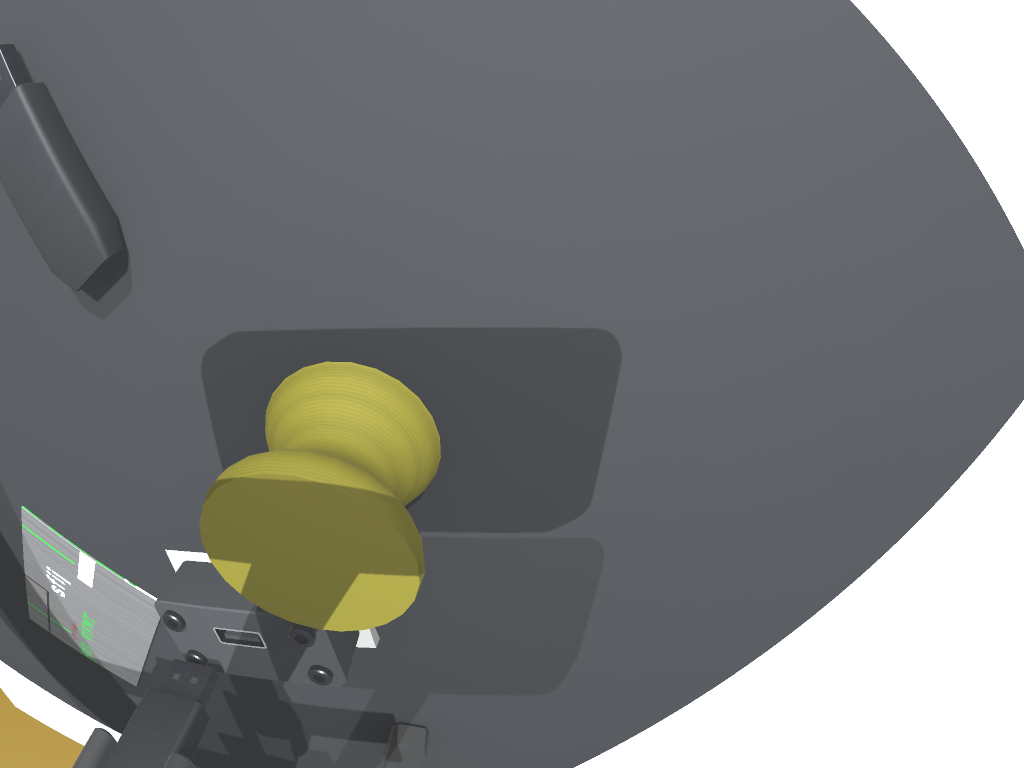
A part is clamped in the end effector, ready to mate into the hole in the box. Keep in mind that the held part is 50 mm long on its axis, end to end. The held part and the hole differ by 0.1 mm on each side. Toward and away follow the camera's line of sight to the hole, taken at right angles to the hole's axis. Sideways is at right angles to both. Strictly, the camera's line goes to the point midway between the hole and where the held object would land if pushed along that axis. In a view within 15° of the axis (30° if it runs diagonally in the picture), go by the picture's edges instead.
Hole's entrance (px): (239, 638)
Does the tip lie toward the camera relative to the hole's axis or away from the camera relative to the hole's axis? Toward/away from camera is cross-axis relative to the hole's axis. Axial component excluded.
Away
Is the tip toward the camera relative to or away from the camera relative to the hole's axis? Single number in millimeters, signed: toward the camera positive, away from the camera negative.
-17.4
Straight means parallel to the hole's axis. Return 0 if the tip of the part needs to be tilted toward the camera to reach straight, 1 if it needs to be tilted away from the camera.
0
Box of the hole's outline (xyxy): [214, 628, 265, 647]
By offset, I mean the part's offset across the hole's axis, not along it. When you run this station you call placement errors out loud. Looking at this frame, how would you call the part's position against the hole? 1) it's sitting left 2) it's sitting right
1
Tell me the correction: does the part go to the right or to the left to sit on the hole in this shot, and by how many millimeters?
To the right, 5.8 millimeters
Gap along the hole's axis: 3.8 mm
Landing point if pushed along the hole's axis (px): (202, 657)
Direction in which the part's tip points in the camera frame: [-0.03, -0.34, 0.94]
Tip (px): (196, 668)
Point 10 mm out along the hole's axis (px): (224, 669)
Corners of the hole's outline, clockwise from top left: (214, 628), (258, 633), (265, 647), (221, 642)
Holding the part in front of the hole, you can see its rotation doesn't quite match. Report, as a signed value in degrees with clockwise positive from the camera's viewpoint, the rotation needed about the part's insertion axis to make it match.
-4.0 degrees
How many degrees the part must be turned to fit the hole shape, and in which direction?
4.0° counterclockwise
